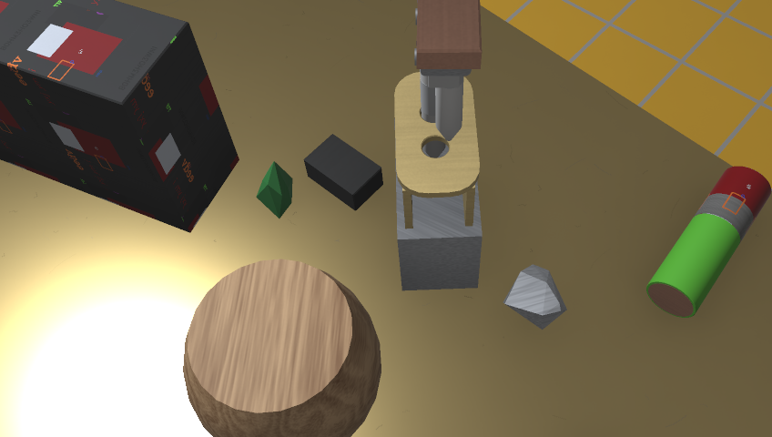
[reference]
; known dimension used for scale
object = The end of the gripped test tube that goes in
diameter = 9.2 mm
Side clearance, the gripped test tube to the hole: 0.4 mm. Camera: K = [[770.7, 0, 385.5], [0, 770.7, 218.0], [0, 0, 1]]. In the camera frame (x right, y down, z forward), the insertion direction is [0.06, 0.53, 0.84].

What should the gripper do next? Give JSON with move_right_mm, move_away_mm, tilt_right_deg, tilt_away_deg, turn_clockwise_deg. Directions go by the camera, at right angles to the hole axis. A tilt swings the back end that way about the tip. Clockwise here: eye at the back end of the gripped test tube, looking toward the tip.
{"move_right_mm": -4.7, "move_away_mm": -0.3, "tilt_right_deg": 0, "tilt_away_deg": 0, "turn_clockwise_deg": 0}
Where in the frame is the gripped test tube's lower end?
(448, 138)
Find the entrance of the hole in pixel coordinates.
(435, 146)
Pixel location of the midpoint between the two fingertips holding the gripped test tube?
(443, 50)
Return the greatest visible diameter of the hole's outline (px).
27
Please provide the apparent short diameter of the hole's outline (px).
22
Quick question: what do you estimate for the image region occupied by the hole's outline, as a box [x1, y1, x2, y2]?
[421, 135, 449, 157]
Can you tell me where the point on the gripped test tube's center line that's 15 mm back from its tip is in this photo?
(449, 111)
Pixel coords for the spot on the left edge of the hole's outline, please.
(421, 146)
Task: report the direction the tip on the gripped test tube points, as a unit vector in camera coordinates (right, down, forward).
[0.06, 0.53, 0.85]
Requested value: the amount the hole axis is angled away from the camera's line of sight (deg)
38
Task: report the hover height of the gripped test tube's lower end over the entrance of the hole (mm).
4.2
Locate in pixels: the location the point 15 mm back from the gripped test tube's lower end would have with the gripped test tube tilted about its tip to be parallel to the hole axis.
(449, 111)
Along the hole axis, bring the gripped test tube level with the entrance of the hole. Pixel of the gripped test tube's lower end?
(448, 145)
